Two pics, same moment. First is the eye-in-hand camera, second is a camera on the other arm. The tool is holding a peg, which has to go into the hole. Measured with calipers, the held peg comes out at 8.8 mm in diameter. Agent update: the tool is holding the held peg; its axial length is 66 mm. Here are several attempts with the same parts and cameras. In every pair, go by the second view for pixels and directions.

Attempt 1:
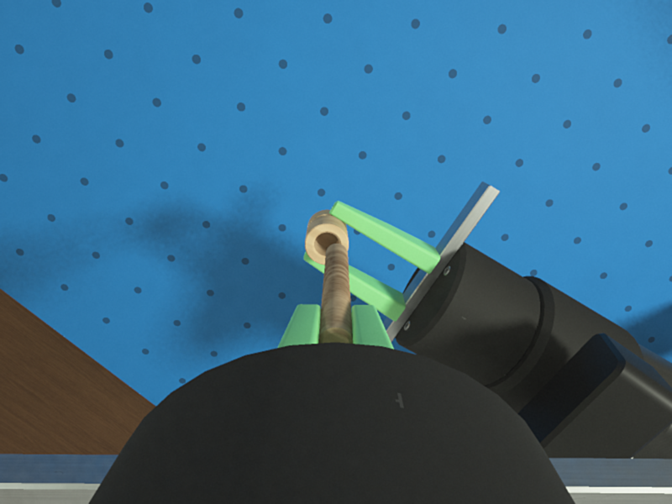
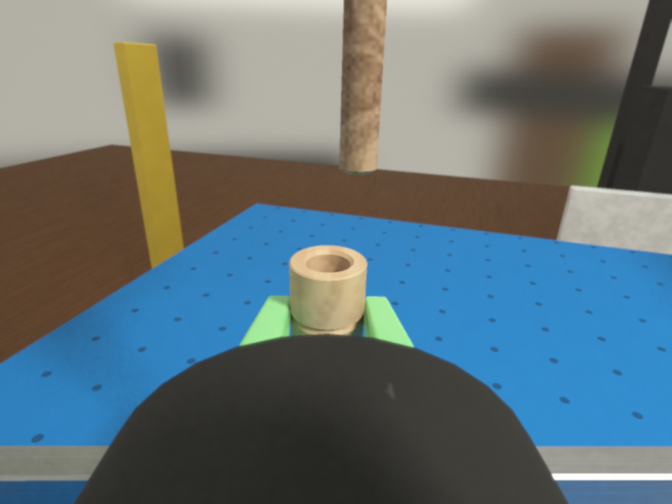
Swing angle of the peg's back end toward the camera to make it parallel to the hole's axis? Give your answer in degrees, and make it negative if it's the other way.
1.4

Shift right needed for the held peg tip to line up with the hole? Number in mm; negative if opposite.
-6.6
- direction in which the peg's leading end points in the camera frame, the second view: [-0.03, 0.92, 0.38]
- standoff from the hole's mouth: 23.8 mm

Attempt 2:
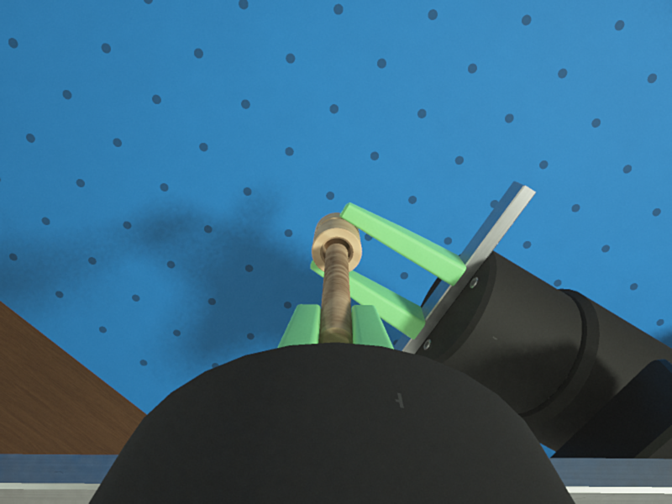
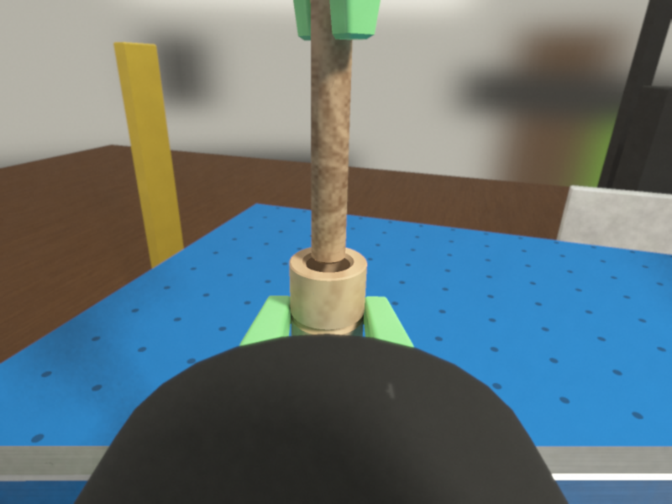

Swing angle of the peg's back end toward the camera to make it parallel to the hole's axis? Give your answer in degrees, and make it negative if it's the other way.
0.0

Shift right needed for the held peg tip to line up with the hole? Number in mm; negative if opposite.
0.0
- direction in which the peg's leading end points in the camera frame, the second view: [-0.03, 0.91, 0.41]
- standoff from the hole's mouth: 0.7 mm
